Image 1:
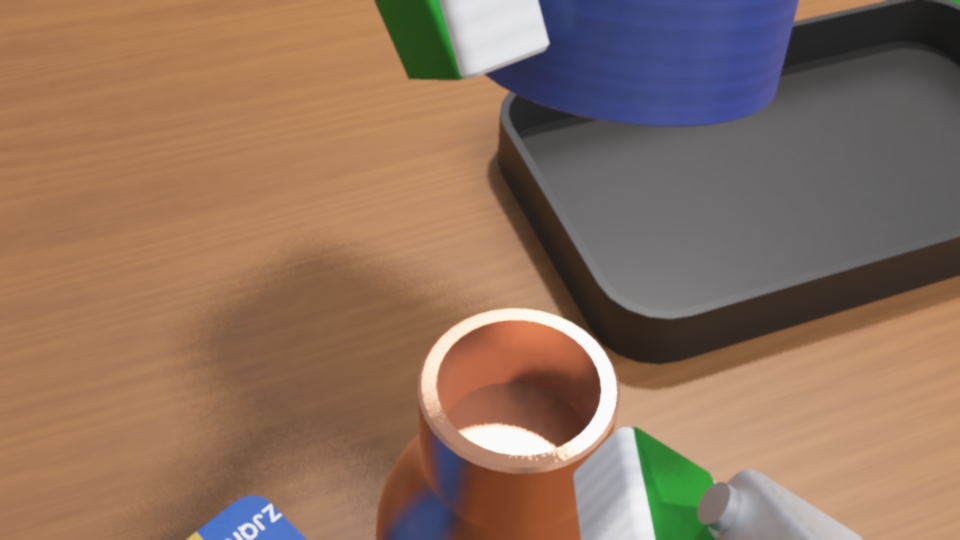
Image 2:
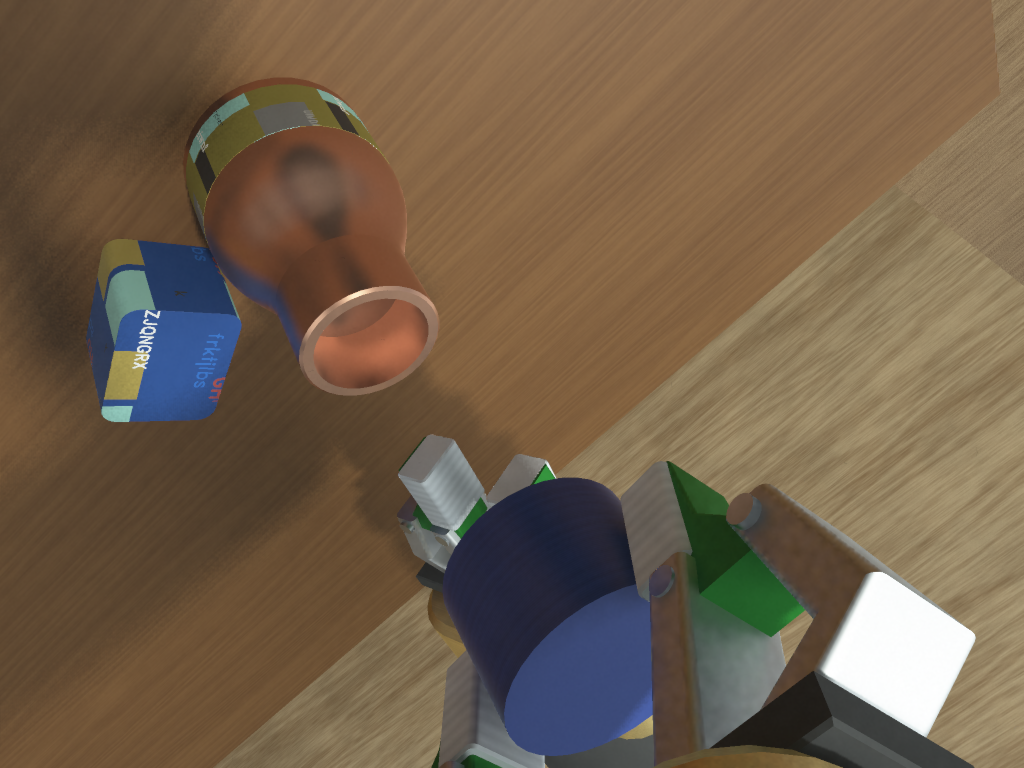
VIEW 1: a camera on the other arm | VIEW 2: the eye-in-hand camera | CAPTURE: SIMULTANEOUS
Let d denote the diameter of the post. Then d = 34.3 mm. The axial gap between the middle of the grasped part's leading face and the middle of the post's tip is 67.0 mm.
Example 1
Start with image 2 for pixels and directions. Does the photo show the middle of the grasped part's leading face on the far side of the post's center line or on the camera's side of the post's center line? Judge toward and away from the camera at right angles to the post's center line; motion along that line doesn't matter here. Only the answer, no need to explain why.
camera's side
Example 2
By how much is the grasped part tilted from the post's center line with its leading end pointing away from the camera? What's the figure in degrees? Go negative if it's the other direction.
16
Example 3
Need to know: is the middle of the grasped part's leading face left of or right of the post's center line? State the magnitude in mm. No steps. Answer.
right, 9 mm
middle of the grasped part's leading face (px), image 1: [621, 63]
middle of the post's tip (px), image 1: [519, 383]
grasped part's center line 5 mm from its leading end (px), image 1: [627, 24]
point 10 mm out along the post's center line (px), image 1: [522, 347]
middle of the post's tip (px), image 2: [372, 345]
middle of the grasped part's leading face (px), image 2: [537, 560]
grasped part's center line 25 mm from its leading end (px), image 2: [605, 661]
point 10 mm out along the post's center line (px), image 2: [387, 375]
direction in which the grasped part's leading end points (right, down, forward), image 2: [-0.41, -0.49, 0.77]
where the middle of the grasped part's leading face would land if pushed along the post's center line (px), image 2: [406, 325]
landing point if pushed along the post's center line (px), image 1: [572, 383]
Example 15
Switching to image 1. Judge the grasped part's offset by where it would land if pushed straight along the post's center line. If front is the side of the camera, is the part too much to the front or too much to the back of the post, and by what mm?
Too much to the back, 2 mm.
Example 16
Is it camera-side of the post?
No.
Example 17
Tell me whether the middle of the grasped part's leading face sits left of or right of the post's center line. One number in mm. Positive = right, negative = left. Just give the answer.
9
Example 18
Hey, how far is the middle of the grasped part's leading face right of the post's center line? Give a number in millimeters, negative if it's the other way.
9
